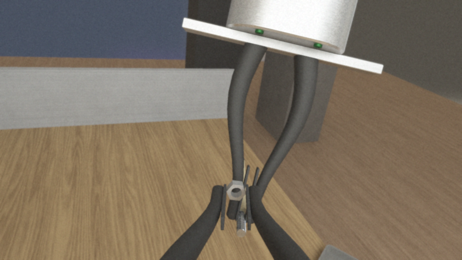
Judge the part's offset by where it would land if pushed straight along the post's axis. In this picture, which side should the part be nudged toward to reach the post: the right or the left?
It should be nudged toward the right.

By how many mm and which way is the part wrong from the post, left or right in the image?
3.0 mm left

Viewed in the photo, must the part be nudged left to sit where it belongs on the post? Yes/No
No

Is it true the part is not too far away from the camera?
Yes
